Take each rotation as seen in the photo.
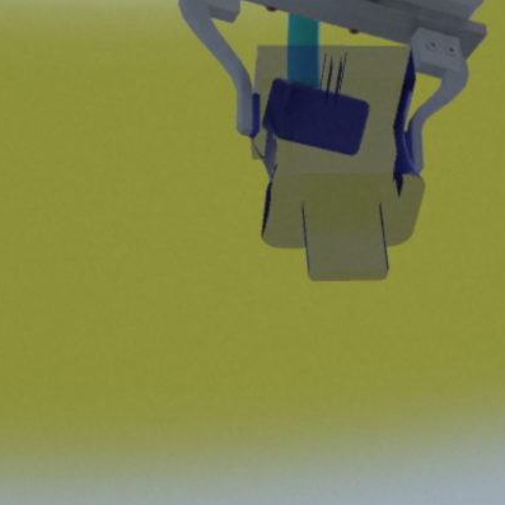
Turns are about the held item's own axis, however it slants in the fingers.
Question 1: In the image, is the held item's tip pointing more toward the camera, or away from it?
toward
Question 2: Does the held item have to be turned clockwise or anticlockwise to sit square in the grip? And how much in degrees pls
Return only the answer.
18° clockwise
